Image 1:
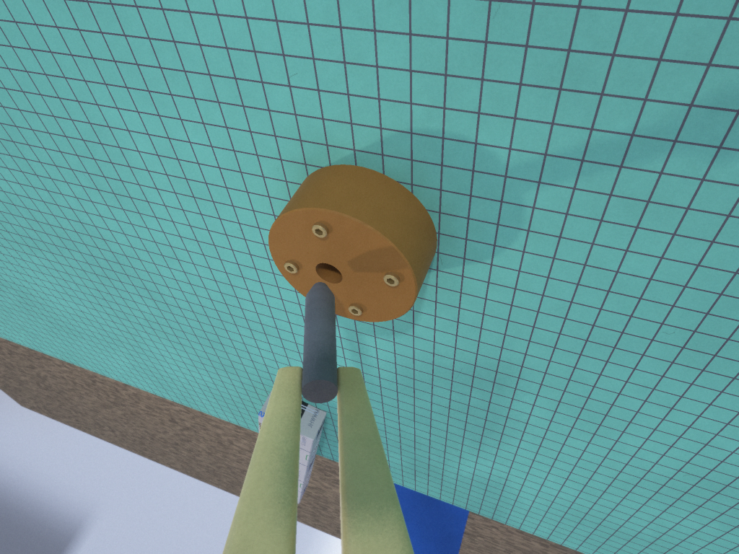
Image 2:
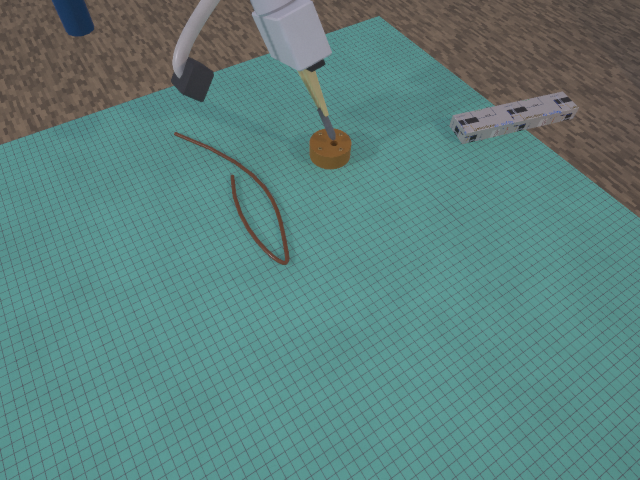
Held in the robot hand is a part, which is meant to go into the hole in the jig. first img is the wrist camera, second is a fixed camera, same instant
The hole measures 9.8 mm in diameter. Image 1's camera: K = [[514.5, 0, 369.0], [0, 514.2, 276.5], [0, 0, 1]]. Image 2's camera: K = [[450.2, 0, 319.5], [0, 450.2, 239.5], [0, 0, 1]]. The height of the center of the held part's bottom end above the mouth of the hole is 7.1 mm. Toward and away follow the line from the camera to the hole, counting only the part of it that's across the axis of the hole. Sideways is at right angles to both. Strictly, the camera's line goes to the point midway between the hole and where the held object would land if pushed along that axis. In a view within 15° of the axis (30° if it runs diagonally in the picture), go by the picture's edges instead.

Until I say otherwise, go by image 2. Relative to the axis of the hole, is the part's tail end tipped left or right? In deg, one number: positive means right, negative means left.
-24

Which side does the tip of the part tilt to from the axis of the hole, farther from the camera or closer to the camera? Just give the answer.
closer
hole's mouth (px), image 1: (328, 273)
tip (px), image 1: (320, 288)
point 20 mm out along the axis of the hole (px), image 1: (302, 319)
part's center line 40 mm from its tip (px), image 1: (319, 383)
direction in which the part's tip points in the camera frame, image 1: [-0.07, -0.61, 0.79]
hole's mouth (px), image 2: (334, 143)
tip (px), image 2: (333, 139)
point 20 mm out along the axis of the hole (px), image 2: (334, 131)
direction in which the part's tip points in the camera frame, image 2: [0.38, 0.72, 0.57]
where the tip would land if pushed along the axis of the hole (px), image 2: (333, 143)
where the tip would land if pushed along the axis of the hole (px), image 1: (329, 272)

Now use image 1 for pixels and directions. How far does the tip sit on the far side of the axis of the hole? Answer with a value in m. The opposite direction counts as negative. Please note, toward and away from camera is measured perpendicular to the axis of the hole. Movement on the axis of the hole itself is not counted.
-0.001

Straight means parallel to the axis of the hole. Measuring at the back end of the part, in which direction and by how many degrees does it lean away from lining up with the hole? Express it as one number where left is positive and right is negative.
-18°

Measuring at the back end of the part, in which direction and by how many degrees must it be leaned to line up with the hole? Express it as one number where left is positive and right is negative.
+18°
